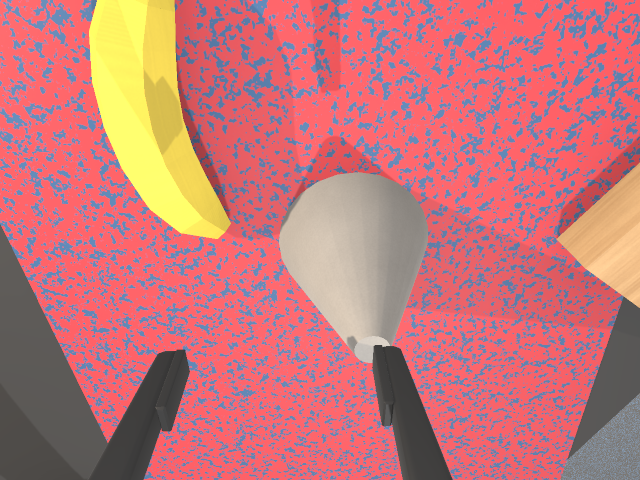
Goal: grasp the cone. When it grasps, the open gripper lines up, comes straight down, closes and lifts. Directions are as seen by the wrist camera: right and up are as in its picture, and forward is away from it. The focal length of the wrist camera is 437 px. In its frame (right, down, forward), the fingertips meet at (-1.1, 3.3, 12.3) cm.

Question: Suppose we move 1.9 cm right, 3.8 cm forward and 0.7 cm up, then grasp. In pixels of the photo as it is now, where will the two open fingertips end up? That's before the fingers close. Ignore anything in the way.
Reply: (272, 313) and (412, 310)

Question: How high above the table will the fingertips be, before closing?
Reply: 5.3 cm

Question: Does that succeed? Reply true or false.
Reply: true

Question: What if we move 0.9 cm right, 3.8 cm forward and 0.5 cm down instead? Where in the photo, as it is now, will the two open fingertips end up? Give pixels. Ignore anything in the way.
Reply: (244, 345) and (386, 342)

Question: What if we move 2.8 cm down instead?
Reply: (188, 460) and (372, 456)

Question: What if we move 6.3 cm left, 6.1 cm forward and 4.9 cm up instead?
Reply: (82, 203) and (206, 201)
